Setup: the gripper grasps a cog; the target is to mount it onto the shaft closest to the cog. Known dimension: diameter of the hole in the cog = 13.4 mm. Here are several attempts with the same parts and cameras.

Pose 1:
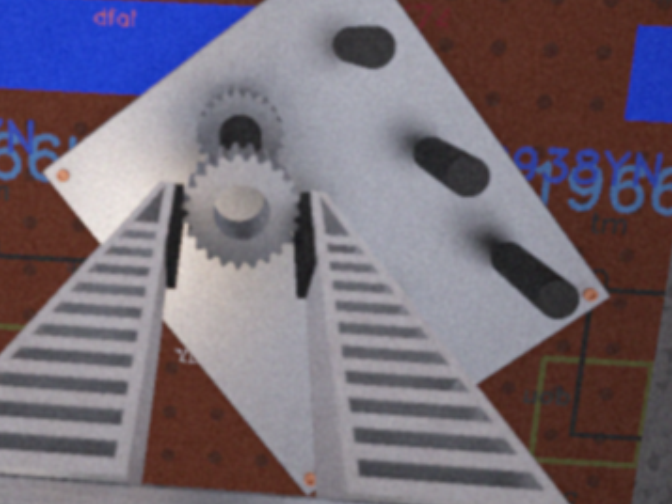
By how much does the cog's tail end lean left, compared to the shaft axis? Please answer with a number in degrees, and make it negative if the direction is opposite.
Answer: -1.9
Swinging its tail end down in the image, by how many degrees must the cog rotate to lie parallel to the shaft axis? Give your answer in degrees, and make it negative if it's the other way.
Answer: 0.2
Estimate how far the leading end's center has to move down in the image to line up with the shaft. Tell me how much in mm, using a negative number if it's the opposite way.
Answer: -9.8
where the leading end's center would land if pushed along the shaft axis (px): [238, 179]

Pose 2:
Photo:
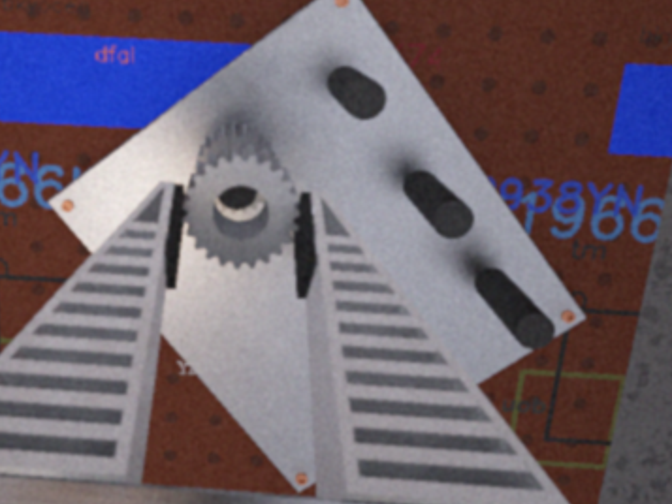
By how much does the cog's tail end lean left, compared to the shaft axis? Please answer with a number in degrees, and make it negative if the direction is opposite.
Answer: -0.3
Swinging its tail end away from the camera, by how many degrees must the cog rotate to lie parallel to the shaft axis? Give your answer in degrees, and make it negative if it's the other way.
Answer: 3.7
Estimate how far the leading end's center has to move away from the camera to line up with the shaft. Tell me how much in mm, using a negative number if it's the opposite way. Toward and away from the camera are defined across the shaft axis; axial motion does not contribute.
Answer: 6.4
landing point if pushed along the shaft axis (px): [239, 170]

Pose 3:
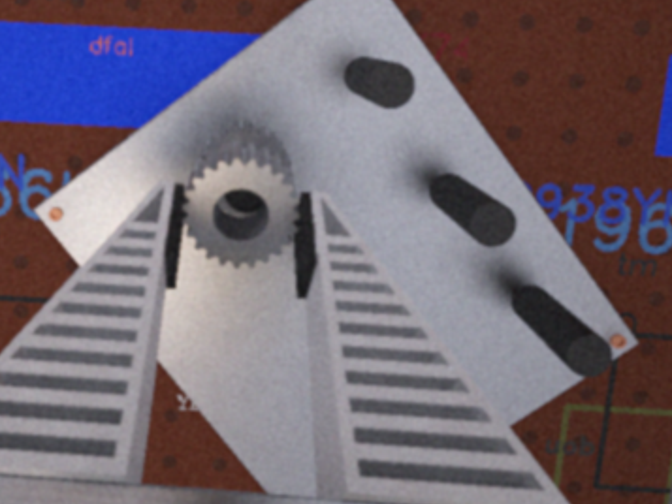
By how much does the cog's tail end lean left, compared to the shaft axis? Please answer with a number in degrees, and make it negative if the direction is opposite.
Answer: 1.0
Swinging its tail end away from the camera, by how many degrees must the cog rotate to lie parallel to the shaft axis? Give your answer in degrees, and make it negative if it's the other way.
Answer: -5.5
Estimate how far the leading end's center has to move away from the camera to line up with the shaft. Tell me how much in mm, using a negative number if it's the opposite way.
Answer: 0.4
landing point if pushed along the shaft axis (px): [240, 190]

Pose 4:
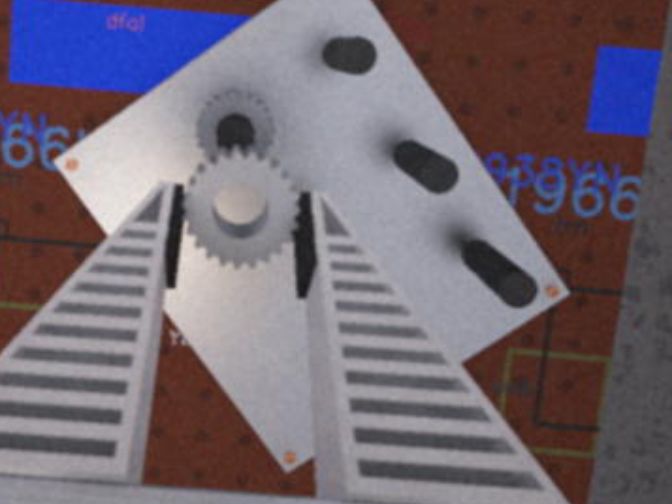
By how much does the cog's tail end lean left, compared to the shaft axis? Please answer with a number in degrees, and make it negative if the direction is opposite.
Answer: -0.2
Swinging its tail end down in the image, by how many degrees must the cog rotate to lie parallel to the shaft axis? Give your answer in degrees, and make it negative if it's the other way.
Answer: 3.7
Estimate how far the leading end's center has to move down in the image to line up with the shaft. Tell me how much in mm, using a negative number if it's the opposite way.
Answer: -9.3
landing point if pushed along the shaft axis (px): [238, 169]

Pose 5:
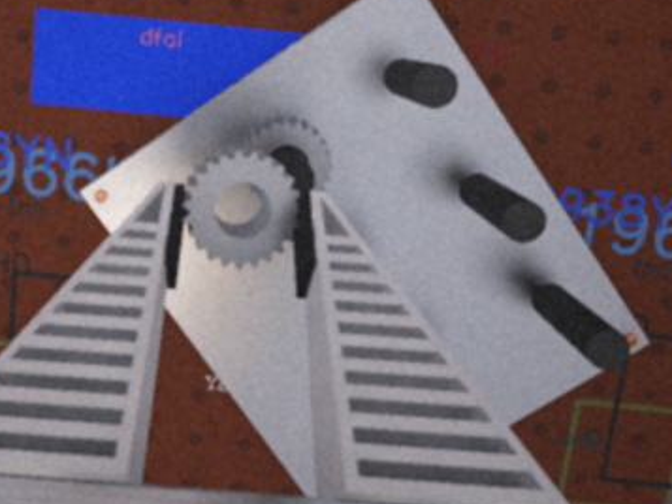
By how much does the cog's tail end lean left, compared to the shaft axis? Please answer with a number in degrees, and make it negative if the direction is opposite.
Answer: -7.5
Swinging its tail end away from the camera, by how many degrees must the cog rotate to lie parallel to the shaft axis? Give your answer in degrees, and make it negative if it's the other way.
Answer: 3.9
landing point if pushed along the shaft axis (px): [236, 186]
